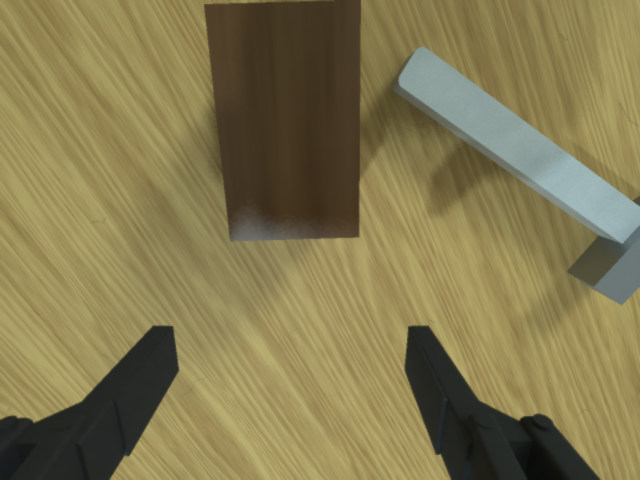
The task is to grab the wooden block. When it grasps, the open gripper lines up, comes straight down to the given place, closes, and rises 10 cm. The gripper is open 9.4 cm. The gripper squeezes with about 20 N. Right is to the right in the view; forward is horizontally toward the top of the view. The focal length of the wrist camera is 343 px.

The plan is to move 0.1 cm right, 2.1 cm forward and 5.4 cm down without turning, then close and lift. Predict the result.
The fingers miss it, and close on air.

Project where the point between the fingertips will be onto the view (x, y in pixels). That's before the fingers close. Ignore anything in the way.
[299, 255]

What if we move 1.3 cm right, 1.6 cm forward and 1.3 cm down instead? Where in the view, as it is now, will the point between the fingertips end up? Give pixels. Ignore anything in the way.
[322, 299]

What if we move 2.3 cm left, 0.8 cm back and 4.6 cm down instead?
[255, 311]
